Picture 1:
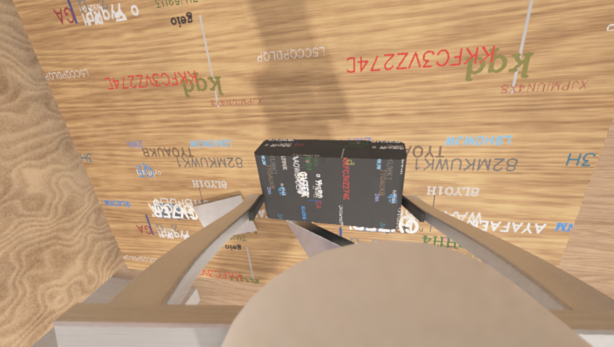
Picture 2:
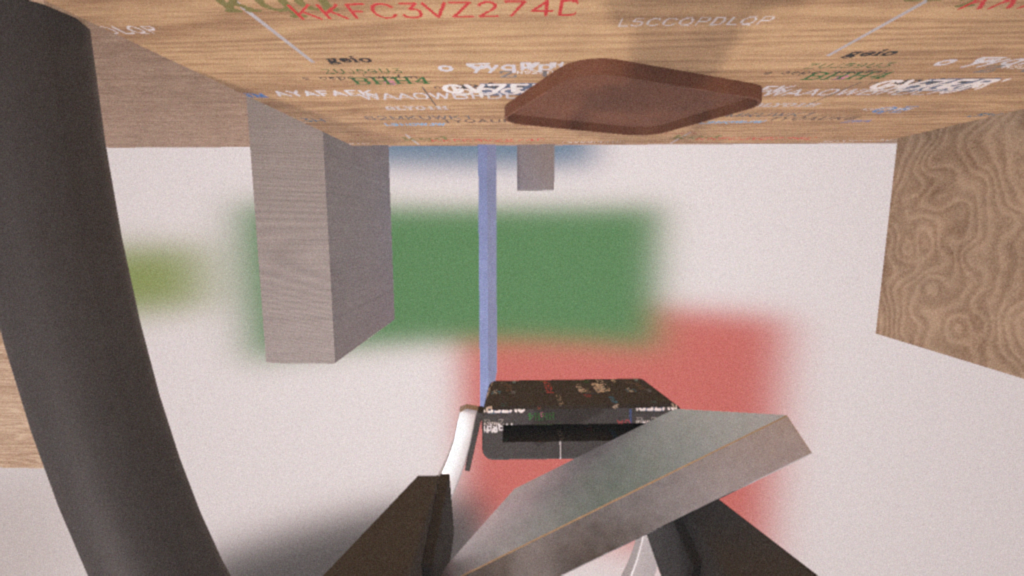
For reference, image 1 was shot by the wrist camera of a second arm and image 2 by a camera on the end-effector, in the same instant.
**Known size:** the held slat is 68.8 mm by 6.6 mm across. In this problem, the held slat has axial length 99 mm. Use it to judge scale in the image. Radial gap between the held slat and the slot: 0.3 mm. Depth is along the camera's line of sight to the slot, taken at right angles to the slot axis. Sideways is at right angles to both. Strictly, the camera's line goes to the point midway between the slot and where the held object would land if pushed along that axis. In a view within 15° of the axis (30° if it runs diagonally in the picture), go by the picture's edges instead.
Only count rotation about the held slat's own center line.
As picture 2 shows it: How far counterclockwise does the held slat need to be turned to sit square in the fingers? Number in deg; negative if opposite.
-25

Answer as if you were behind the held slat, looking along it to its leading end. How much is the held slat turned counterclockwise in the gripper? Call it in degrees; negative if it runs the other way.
25

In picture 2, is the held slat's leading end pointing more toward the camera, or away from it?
Away

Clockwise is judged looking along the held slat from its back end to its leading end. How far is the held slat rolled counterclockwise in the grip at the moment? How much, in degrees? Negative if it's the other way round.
25
